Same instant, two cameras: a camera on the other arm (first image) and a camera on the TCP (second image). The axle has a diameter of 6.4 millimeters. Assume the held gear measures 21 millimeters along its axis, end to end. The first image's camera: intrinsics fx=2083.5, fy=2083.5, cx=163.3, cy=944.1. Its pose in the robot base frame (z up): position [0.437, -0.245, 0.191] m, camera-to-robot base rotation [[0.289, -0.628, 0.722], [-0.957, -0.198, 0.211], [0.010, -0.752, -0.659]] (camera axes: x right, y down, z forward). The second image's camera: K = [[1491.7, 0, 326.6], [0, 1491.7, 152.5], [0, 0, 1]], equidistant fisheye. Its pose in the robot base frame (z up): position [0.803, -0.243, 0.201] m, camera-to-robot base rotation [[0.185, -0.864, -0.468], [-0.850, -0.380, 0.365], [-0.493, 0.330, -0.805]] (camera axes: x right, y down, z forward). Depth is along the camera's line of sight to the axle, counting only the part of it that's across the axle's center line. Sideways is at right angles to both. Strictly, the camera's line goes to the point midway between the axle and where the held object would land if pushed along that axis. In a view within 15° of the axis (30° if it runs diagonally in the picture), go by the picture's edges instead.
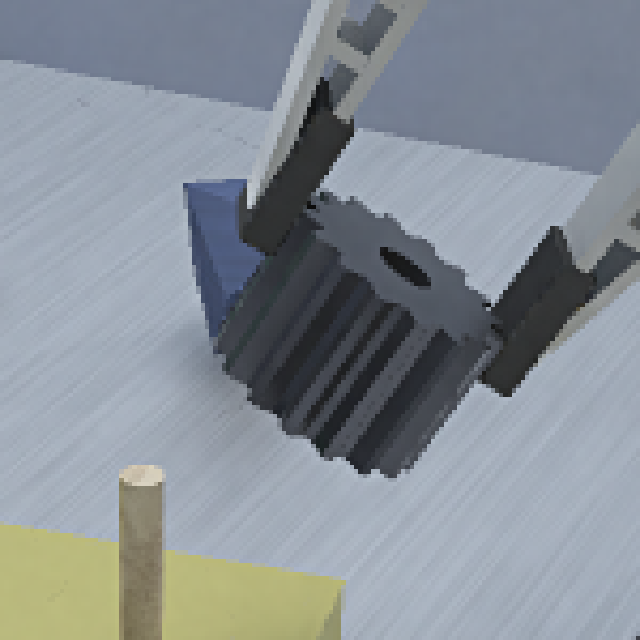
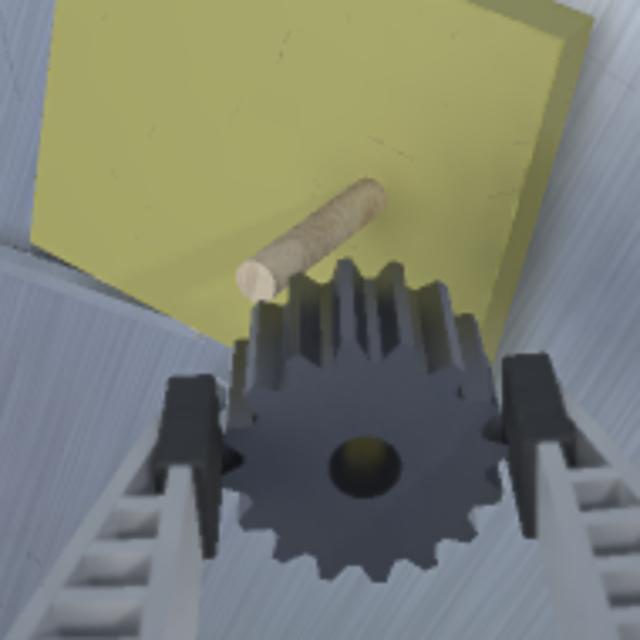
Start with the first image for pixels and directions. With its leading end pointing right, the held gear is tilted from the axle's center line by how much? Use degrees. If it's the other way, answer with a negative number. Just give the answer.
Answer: -30
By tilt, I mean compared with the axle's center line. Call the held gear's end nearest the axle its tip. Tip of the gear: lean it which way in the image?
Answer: Right
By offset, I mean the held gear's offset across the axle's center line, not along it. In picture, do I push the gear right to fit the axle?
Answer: No
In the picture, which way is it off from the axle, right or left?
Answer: right
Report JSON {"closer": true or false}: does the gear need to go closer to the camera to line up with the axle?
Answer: {"closer": false}
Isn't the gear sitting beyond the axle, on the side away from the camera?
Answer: No
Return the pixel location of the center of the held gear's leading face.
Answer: x=314, y=399
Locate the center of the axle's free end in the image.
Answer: x=142, y=475
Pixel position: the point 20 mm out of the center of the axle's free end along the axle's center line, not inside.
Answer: x=142, y=341
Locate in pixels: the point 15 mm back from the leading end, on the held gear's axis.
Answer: x=377, y=309
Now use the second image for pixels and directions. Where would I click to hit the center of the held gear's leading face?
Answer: x=359, y=375
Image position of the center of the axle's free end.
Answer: x=255, y=282
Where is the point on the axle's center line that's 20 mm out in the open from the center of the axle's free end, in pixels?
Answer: x=172, y=344
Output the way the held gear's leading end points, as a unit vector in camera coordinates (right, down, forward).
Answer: [-0.01, -0.34, 0.94]
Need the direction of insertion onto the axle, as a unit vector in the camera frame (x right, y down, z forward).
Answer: [0.49, -0.33, 0.80]
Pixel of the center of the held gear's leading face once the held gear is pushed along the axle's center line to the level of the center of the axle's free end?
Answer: x=407, y=330
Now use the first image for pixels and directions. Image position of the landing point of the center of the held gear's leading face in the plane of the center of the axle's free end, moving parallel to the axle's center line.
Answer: x=308, y=487
